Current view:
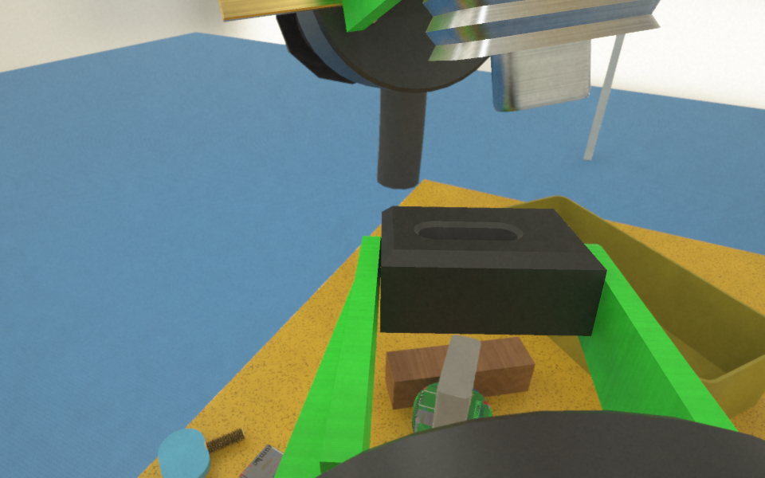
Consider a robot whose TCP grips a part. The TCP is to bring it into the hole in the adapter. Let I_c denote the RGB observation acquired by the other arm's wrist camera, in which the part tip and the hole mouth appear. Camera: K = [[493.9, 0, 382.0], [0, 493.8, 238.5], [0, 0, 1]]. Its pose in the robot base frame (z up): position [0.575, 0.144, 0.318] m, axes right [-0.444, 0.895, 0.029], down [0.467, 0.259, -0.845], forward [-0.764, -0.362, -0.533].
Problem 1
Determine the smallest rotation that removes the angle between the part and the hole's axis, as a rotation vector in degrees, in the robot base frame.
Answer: [-9, -1, -1]
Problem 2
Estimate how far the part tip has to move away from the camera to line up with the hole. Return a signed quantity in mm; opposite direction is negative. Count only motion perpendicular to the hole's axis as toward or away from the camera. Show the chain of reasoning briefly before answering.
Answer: Tip at (542, 103), hole at (468, 230)
Gap along the axis ≈ 25.3 mm
Pushed straight in, it lands at (524, 218)
Its miss has a component of 18.3 px away from the camera
Scale that way ≈ 1.73 px/mm
Offset = 18.3 / 1.73 = 10.6 mm
Final answer: -10.6
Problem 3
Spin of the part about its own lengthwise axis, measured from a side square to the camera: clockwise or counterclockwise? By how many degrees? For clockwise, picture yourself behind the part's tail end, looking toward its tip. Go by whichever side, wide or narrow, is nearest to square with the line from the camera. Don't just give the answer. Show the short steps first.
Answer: Across its tip, its midline runs from (498, 111) to (584, 95)
Square to the camera, that would run from (493, 108) to (593, 98)
So it's rolled about 31° counterclockwise
Final answer: Counterclockwise, 31 degrees
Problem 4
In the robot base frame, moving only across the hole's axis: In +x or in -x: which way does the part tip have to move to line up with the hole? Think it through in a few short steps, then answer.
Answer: Move right ≈ -11.6 mm, along [-0.20, 0.98, 0.04]
Move away from the camera ≈ -10.6 mm, along [-0.97, -0.20, -0.13]
x: -11.6 × -0.2 + -10.6 × -0.97 = 12.6 mm
Final answer: +x
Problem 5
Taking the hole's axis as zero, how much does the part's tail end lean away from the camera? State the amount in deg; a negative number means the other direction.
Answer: 1
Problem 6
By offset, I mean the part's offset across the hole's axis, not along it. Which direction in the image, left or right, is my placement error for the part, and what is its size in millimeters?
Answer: Right, 11.6 mm
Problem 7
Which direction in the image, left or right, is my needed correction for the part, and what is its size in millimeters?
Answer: Left, 11.6 mm
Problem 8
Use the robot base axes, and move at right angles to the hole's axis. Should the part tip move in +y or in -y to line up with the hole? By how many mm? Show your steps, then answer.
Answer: Move right ≈ -11.6 mm, along [-0.20, 0.98, 0.04]
Move away from the camera ≈ -10.6 mm, along [-0.97, -0.20, -0.13]
y: -11.6 × 0.98 + -10.6 × -0.2 = -9.2 mm
Final answer: -y, 9.2 mm
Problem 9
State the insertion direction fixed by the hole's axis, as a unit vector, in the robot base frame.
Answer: [0.11, 0.07, -0.99]
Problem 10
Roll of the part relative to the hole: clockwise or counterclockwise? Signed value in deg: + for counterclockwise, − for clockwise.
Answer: 15
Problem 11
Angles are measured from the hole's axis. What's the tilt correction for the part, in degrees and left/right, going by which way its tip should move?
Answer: 9° left
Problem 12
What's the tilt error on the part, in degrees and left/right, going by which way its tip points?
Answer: 9° right
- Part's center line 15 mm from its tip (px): (540, 23)
